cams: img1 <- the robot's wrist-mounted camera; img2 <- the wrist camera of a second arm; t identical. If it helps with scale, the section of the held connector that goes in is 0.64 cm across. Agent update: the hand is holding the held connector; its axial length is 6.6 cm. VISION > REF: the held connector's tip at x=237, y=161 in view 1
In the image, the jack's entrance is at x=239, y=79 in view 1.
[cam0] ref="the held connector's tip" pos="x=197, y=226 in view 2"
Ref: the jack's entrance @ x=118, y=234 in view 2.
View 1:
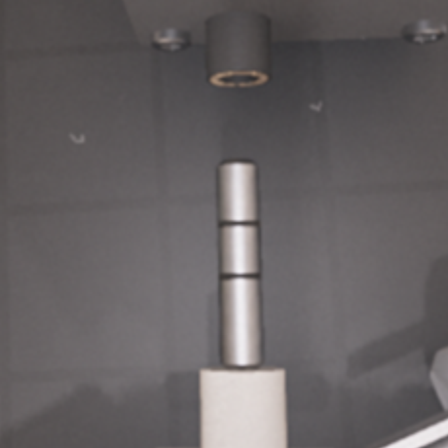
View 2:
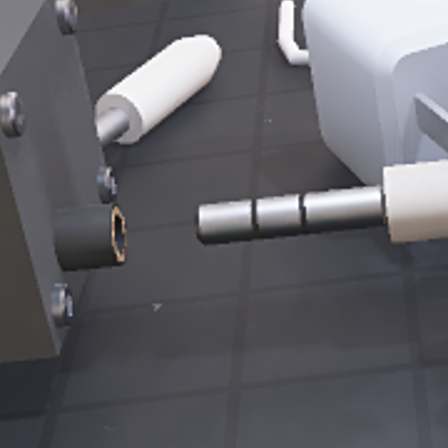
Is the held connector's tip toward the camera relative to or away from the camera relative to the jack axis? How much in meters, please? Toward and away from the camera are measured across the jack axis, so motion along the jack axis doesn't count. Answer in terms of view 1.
toward, 0.0002 m
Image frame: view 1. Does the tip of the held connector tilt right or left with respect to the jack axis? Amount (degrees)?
0°
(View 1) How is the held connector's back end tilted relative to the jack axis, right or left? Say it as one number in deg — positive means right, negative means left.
0
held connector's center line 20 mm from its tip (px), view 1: x=240, y=297
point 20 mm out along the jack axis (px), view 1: x=242, y=210
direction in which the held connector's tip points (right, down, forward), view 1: [-0.01, -0.98, 0.19]
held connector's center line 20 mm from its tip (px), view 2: x=324, y=212
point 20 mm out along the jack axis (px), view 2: x=244, y=220
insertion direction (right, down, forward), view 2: [-0.99, 0.11, 0.07]
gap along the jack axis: 0.0126 m
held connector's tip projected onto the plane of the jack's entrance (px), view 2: x=118, y=234
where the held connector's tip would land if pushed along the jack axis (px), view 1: x=235, y=78
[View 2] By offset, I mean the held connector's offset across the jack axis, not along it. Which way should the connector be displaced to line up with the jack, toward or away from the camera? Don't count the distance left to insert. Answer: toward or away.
away
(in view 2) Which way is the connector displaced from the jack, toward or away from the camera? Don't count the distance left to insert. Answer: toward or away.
toward
